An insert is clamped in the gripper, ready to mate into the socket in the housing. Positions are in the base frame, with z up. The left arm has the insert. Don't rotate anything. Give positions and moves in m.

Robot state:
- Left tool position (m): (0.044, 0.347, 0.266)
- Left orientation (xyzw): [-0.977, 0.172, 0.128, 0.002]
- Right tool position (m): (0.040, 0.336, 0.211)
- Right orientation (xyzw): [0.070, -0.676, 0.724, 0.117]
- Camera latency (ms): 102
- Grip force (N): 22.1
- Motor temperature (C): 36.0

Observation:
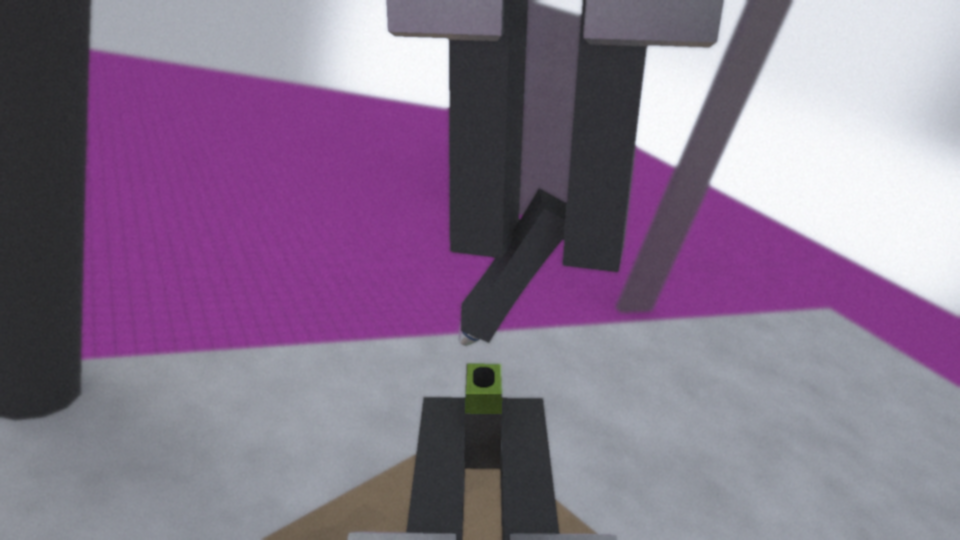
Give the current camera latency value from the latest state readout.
102 ms
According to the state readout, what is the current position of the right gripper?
(0.040, 0.336, 0.211)
